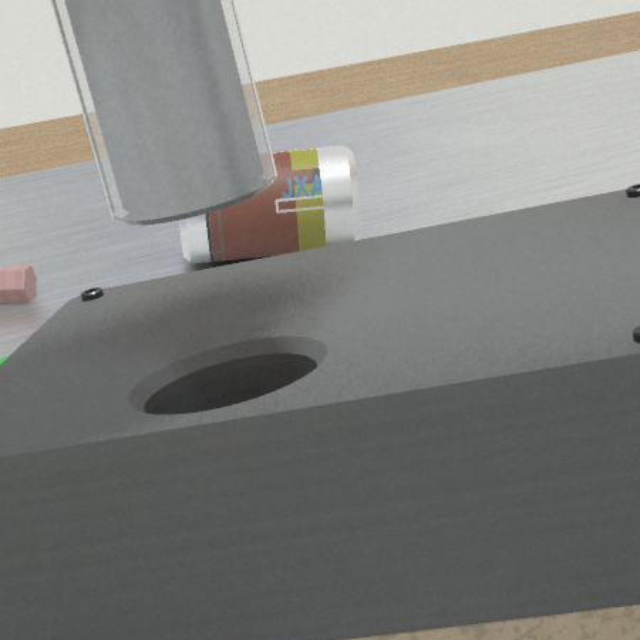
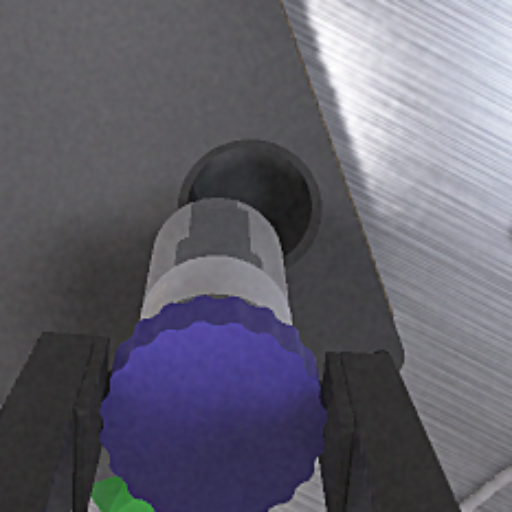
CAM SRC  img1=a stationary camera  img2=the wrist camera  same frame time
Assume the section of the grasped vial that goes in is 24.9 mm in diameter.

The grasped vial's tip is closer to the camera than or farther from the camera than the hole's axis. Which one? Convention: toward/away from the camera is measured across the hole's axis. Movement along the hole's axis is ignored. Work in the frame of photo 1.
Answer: Farther
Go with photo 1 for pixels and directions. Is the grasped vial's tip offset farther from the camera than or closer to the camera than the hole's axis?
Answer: Farther
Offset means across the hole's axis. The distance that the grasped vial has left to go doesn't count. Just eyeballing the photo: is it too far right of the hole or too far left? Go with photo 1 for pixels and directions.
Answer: It's too far right.
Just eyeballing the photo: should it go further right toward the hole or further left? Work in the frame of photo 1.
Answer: It should go further left.
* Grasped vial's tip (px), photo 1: (196, 201)
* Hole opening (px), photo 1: (227, 373)
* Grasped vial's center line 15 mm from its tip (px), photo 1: (169, 100)
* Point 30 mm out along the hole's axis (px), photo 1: (174, 176)
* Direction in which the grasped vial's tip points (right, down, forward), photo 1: [0.24, 0.91, 0.33]
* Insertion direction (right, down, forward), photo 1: [0.24, 0.91, 0.33]
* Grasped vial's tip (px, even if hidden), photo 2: (217, 259)
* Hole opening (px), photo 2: (249, 210)
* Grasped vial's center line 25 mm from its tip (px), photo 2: (216, 305)
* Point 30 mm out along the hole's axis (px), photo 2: (252, 255)
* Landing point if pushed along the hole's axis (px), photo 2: (218, 222)
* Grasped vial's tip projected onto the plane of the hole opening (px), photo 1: (237, 357)
